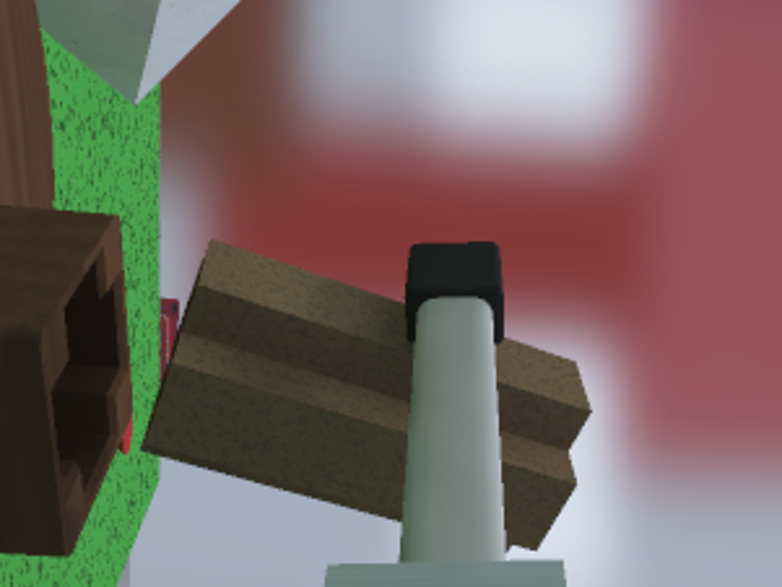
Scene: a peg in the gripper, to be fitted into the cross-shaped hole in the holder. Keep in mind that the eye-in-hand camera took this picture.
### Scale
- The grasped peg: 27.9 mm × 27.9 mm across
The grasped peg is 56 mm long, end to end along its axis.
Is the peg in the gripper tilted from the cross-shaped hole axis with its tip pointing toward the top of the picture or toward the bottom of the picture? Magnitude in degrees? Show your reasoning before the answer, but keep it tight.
Tip at [175, 345]
50 mm back along its center line: [504, 445]
If it were straight, that would be at [536, 372]
The difference has a component of 76.8 px toward the bottom of the picture
At about 6.89 px/mm, that's 76.8 / 6.89 = 11.1 mm
Its rear end leans asin(11.1 / 50) = 13° that way, so its tip points toward the top of the picture
Final answer: up, 13°
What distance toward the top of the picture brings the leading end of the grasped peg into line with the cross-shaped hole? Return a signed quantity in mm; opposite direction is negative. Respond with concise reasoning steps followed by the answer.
Tip at [175, 345], cross-shaped hole at [94, 379]
Gap along the axis ≈ 11.5 mm
Pushed straight in, it lands at [89, 338]
Its miss has a component of 40.2 px toward the top of the picture
Scale that way ≈ 7.26 px/mm
Offset = 40.2 / 7.26 = 5.5 mm
Final answer: -5.5
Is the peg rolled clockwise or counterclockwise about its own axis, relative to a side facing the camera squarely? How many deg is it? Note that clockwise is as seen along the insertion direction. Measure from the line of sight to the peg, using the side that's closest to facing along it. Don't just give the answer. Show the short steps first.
Across its tip, its midline runs from [148, 422] to [204, 260]
Square to the camera, that would run from [142, 443] to [207, 248]
So it's rolled about 33° counterclockwise
Final answer: counterclockwise, 33°
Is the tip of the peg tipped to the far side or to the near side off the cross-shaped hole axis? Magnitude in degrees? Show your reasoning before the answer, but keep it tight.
If it were straight, the peg would be seen about 79° from end-on
It's seen about 91° from end-on
Its rear end leans 91 - 79 = 12° to the far side, so its tip points to the near side
Final answer: near side, 12°
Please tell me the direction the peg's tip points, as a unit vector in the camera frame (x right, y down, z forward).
[-0.91, -0.30, -0.27]
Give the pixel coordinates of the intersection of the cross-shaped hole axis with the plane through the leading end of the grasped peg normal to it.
[177, 385]
